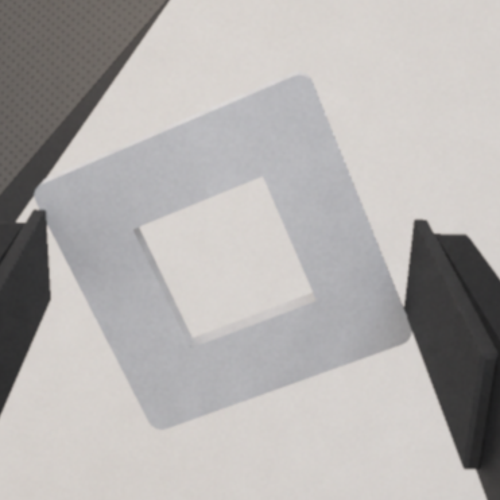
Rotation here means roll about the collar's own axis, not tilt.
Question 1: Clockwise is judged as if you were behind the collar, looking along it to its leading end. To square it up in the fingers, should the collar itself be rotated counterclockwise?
No
